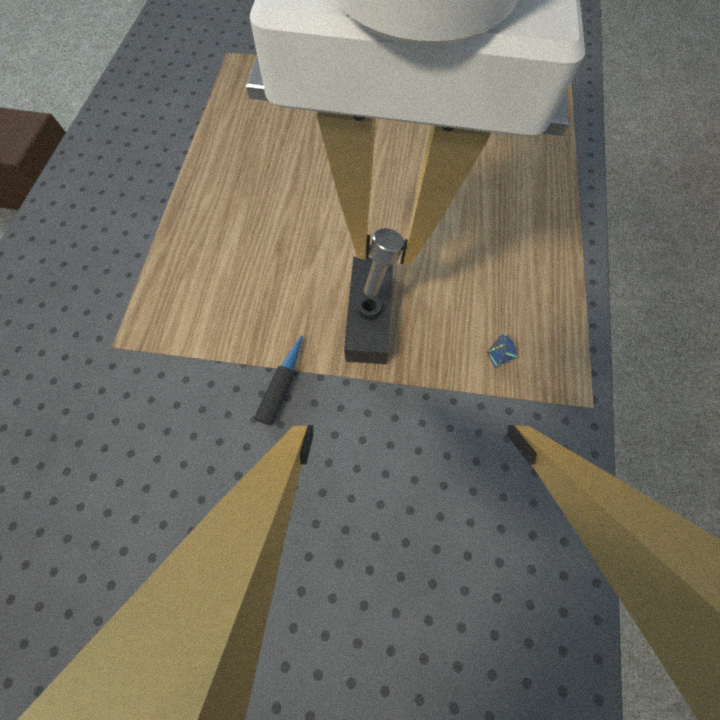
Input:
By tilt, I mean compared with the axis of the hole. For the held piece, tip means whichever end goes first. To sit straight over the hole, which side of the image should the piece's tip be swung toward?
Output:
Right

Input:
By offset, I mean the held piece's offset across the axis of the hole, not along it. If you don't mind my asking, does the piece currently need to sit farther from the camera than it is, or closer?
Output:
closer

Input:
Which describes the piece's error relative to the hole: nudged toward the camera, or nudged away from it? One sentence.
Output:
It's nudged away from the camera.

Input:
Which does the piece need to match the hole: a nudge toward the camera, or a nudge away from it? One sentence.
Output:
It needs a nudge toward the camera.

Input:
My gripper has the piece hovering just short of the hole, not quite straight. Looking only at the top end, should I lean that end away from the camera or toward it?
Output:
Toward the camera.

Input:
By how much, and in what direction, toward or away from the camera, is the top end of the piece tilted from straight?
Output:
11° away from the camera

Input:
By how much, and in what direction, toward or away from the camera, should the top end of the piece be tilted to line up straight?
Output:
11° toward the camera
